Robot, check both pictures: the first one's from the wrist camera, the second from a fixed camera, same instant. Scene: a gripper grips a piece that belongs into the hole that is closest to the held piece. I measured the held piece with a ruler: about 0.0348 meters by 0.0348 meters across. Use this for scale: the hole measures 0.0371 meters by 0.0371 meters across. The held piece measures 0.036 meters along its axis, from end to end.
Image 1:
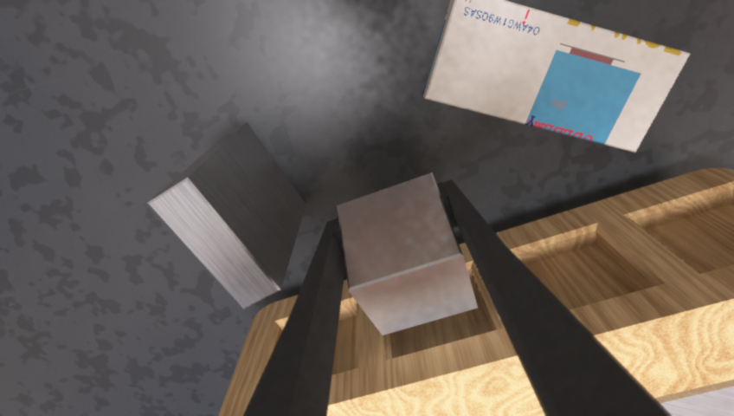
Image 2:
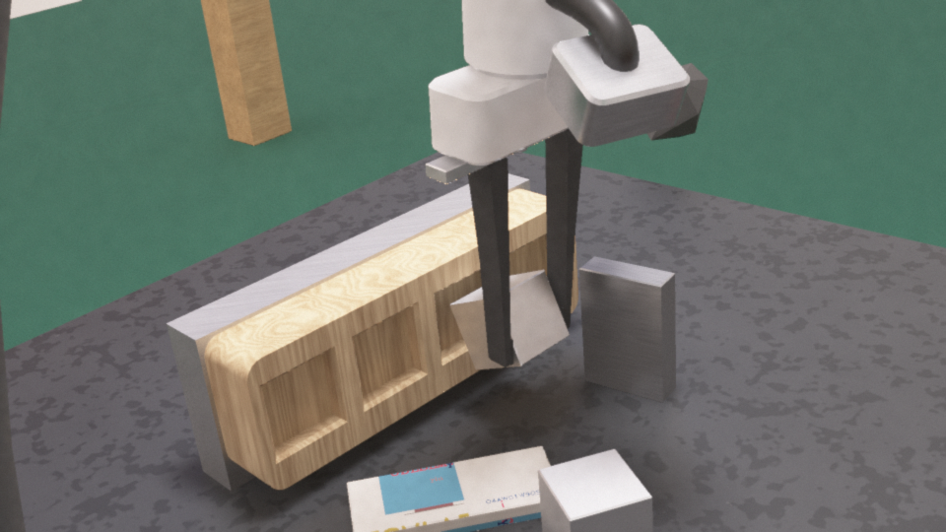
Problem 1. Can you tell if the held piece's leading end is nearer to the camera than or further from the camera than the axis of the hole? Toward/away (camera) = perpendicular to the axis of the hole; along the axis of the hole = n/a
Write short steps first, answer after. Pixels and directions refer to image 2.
Image 2: leading end at (486, 323), hole at (467, 313)
Image 1: leading end at (418, 280), hole at (433, 305)
Let g be the gap along the axis, d the offset away from image 2's camera, and s the offset downward in image 2
s ≈ 0.8 mm
In image 2 it looks 10.7 mm out along the axis: 0.76 g + 0.65 d = 10.7
In image 1 it looks -2.0 mm across the axis (right is positive): -0.72 d + 0.7 s = -2.0
Solving: g = 11.0 mm, d = 3.6 mm
=> Further
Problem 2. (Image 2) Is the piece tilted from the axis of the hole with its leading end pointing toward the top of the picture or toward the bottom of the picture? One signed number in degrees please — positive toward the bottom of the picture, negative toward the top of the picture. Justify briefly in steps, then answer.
Leading end at (486, 323)
30 mm back along its center line: (525, 318)
If it were straight, that would be at (531, 341)
The difference has a component of 19.5 px toward the top of the picture
At about 2.09 px/mm, that's 19.5 / 2.09 = 9.3 mm
Its rear end leans asin(9.3 / 30) = 18° that way, so its leading end points toward the bottom of the picture
=> 18
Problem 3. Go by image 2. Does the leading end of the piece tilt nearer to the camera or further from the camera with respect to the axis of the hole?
Further
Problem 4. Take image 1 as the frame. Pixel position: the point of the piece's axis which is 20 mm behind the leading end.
(405, 253)
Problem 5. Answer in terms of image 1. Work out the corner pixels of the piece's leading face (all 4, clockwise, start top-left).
(370, 258), (448, 233), (475, 307), (384, 333)
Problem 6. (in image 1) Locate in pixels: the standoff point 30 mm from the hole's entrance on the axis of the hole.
(409, 241)
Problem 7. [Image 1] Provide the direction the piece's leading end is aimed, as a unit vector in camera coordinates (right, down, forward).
[0.32, 0.59, 0.74]
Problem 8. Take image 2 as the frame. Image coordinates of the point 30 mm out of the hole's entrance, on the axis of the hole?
(510, 331)
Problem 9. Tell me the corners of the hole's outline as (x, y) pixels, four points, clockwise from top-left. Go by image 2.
(436, 295), (490, 266), (496, 330), (444, 360)
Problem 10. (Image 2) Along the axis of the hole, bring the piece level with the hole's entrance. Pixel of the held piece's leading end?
(471, 316)
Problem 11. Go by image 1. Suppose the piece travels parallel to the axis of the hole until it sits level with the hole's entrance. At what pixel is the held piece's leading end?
(426, 302)
